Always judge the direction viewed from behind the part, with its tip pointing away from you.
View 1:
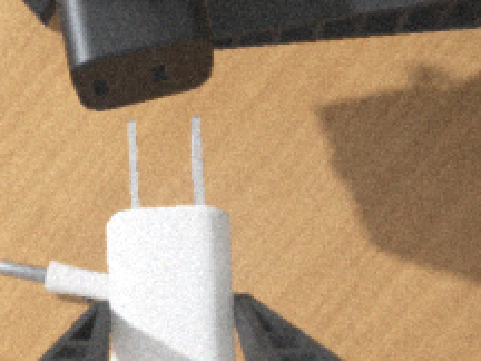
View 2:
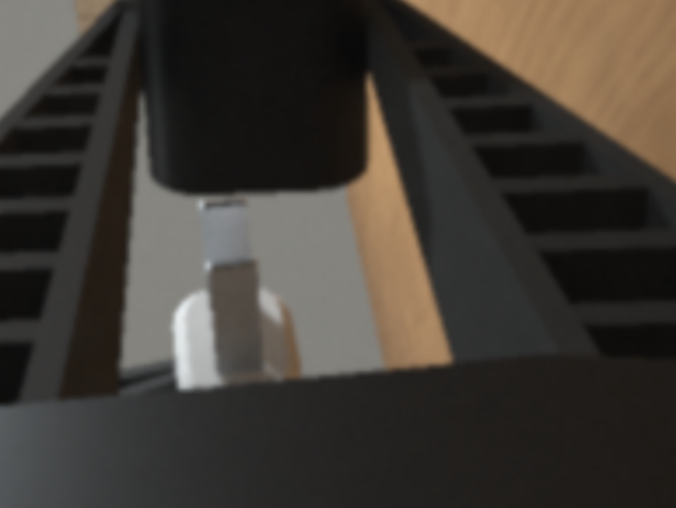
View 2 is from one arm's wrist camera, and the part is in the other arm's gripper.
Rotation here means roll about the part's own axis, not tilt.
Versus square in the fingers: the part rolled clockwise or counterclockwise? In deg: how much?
0°
